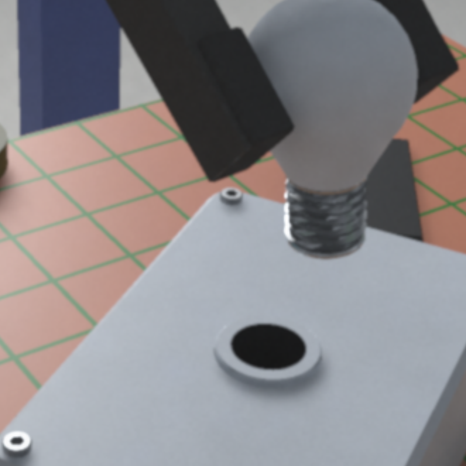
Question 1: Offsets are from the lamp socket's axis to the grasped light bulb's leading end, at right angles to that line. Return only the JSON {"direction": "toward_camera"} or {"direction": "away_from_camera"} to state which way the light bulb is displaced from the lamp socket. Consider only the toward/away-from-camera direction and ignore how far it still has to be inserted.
{"direction": "toward_camera"}

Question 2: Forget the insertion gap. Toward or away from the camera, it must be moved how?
Away from the camera

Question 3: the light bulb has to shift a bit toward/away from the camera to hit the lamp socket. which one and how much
away, 8.9 mm

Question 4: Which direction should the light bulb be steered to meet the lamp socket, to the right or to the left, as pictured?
It should be steered to the left.

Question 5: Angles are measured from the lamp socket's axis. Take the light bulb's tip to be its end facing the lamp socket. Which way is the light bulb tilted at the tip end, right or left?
Right

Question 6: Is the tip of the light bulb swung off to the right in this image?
Yes.

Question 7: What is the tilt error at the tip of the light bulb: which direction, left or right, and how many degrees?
Right, 5°
